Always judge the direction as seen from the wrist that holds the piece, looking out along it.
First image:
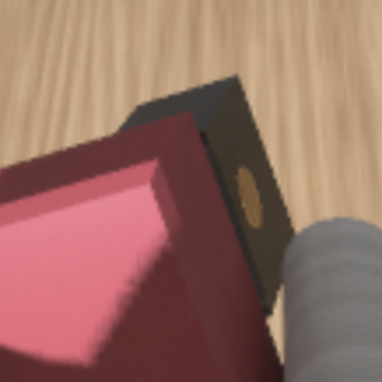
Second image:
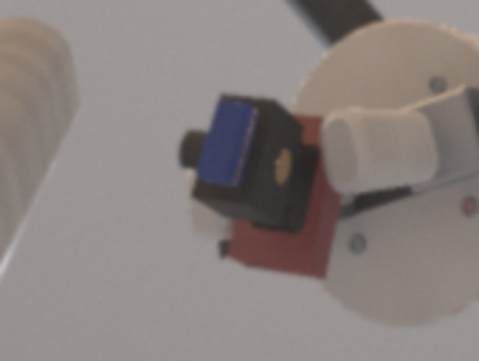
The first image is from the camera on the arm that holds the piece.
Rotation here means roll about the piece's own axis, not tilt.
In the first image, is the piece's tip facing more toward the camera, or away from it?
Away
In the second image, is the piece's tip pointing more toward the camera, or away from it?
Toward
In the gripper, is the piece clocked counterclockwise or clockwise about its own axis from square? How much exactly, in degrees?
Counterclockwise, 20.0°
